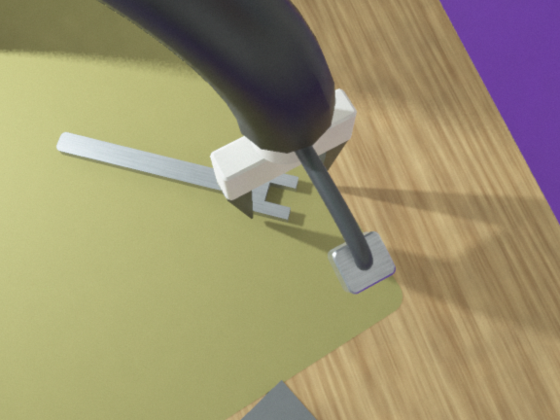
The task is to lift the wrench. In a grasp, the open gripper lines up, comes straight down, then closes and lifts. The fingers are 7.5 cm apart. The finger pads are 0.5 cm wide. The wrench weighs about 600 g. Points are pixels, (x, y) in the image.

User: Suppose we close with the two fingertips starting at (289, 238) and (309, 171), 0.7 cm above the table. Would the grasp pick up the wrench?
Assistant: No.
